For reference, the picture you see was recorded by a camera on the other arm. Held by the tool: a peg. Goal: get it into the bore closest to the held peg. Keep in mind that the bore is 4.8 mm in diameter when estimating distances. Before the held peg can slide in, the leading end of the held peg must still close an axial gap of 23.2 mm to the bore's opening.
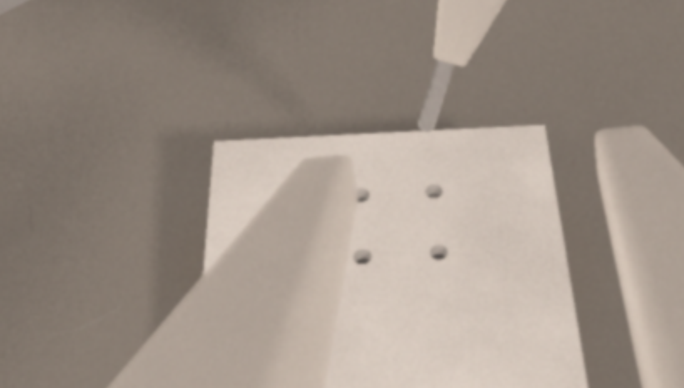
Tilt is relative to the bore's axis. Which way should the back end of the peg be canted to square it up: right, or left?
It should be canted left.

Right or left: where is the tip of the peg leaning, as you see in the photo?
left

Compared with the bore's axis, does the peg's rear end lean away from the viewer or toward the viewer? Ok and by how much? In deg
16° toward

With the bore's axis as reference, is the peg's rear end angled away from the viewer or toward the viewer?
toward

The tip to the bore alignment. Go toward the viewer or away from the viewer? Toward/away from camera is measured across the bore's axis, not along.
toward

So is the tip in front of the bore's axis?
no
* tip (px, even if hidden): (426, 124)
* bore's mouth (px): (433, 191)
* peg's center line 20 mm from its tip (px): (436, 91)
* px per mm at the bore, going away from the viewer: 3.0
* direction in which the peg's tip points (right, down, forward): [-0.16, 0.44, 0.88]
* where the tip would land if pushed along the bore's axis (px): (426, 179)
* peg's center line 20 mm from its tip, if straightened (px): (425, 72)
